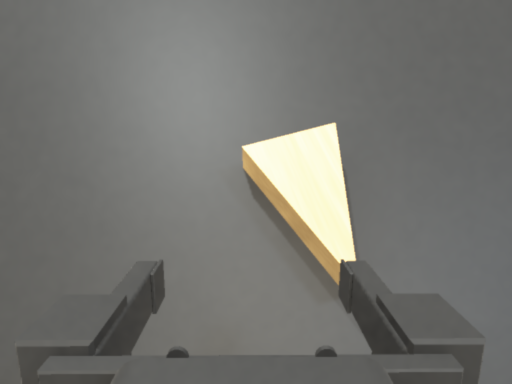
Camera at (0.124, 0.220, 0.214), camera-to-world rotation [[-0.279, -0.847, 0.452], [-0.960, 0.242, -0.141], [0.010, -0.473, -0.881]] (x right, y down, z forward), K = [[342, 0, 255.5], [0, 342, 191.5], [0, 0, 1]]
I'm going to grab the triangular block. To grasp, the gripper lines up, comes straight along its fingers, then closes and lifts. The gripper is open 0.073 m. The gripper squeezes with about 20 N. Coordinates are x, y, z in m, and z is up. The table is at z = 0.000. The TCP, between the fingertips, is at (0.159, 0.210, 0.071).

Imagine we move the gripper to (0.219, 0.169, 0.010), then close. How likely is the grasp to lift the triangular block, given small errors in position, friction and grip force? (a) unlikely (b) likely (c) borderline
c
